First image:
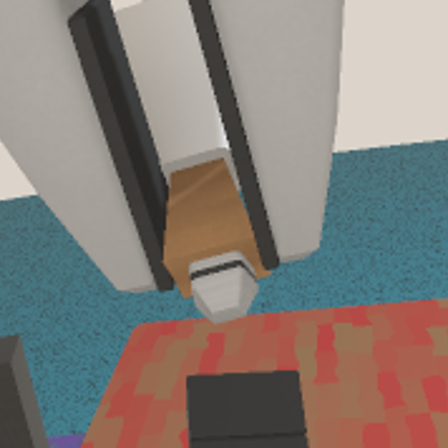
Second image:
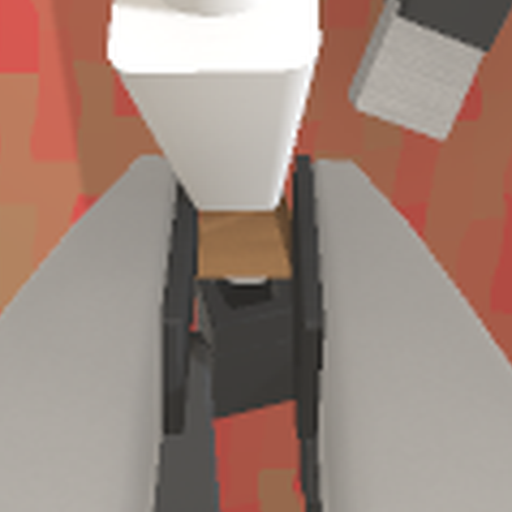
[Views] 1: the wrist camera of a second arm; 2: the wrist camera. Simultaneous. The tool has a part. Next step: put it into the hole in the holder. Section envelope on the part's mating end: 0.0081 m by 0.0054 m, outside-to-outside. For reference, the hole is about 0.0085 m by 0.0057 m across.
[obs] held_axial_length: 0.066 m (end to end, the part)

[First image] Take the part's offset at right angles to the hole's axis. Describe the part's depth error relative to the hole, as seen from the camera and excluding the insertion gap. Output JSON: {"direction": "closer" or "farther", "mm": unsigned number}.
{"direction": "closer", "mm": 3.3}
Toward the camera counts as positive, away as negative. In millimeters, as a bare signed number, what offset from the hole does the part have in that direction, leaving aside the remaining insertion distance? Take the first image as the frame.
3.3
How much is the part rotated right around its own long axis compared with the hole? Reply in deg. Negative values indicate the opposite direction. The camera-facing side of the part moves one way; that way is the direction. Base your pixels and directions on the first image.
-17
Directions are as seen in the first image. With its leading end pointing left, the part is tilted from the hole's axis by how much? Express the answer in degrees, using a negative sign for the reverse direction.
-4
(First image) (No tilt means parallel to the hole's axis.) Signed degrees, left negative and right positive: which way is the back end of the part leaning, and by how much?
-4°
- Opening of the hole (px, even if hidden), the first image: [240, 390]
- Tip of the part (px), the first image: [227, 315]
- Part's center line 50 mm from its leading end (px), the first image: [180, 50]
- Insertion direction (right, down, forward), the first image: [0.10, 0.83, -0.56]
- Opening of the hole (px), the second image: [248, 287]
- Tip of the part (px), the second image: [248, 274]
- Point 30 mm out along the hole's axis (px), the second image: [252, 154]
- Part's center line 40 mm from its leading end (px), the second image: [225, 75]
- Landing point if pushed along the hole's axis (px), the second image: [247, 308]
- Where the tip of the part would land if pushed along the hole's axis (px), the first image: [232, 378]
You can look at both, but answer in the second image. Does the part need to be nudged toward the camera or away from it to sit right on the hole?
Away from it
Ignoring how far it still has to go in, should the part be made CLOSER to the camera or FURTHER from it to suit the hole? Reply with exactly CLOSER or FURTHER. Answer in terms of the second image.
FURTHER
